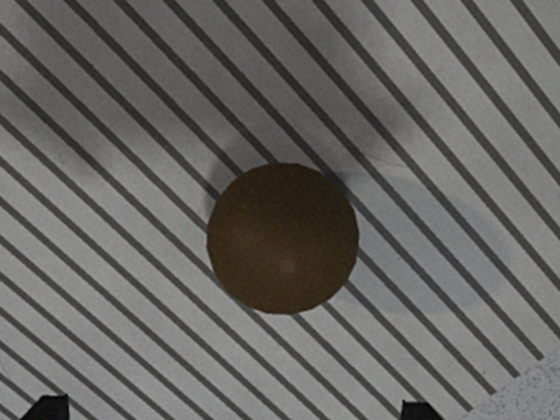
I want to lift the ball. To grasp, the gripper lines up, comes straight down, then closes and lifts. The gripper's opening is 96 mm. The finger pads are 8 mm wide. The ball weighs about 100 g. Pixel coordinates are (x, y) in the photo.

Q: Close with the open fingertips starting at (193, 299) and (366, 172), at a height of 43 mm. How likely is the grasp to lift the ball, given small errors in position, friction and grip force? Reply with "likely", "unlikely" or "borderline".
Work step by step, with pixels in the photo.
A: Way in: clear.
The fingers overlap it by 27 mm from their tips.
Width at the pads: 66 mm
Once gripped, the pads press on it about 10° from head-on.
Weight: about 100 g
Center of mass: (282, 239), 4 mm horizontally from the middle of where it's gripped
The pads can hold that.
Answer: likely
